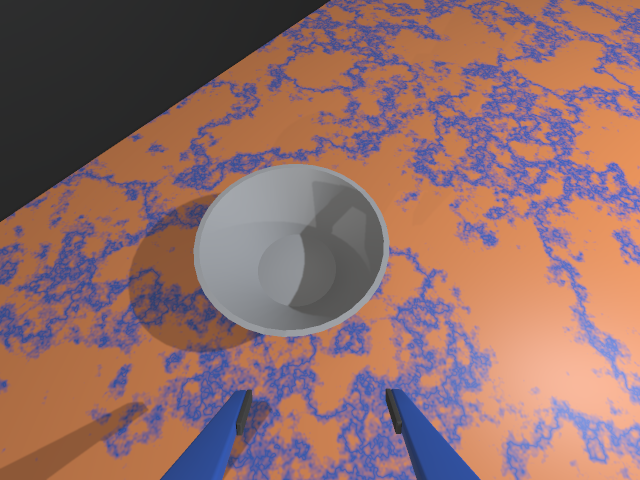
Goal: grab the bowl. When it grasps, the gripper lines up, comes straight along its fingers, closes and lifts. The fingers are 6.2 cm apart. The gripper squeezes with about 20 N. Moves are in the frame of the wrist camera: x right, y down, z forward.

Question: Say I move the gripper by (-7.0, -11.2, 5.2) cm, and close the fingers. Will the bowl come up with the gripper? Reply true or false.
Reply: false
